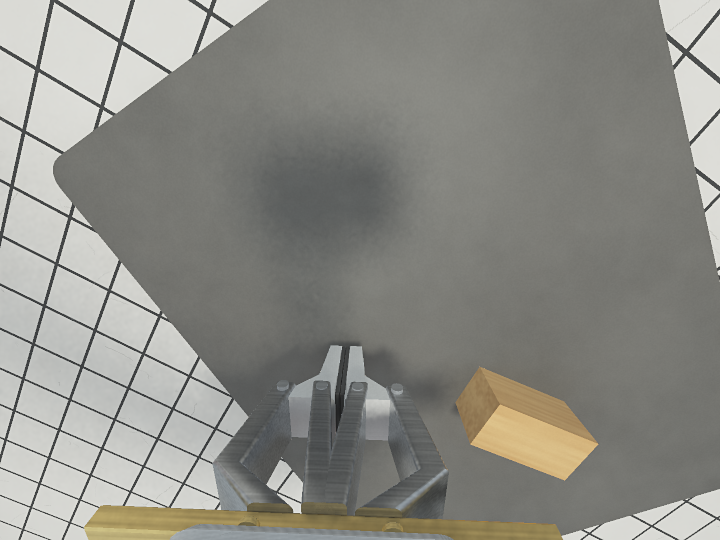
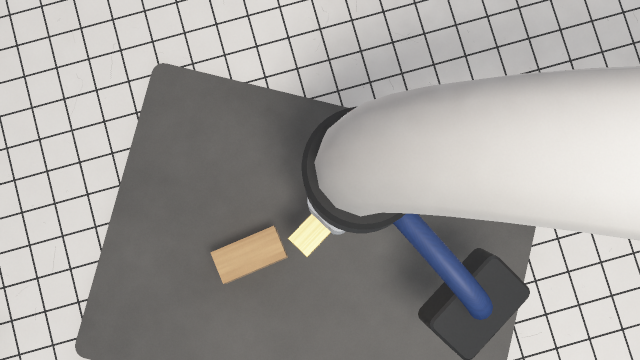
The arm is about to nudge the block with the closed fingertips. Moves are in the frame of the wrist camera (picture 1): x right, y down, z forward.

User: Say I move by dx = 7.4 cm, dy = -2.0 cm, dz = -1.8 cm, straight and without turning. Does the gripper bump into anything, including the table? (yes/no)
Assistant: no
